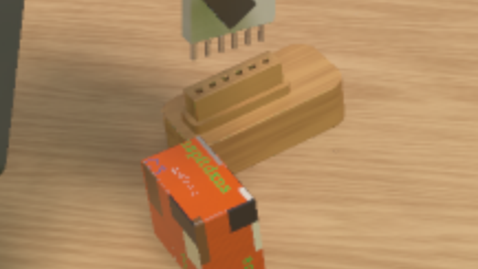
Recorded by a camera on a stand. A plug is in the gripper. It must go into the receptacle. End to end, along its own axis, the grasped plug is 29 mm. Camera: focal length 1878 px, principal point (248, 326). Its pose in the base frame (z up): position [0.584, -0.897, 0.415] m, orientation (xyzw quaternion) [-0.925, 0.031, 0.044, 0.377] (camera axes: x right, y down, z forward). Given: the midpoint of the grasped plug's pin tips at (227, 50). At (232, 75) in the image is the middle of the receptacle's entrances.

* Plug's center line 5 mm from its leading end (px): (228, 36)
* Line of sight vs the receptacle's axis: 52.2°
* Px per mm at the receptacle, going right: 3.0
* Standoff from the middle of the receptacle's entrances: 11 mm
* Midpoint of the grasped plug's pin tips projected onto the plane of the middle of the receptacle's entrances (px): (231, 75)
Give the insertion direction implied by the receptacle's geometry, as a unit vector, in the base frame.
[0.00, 0.00, -1.00]
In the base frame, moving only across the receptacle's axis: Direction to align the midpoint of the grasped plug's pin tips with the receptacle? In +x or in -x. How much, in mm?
0 mm
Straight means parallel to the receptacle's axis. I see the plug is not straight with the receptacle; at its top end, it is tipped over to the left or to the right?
It is tipped to the right.
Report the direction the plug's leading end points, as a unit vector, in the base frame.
[-0.13, -0.12, -0.98]
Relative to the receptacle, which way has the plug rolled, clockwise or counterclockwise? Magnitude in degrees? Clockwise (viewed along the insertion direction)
0.0°
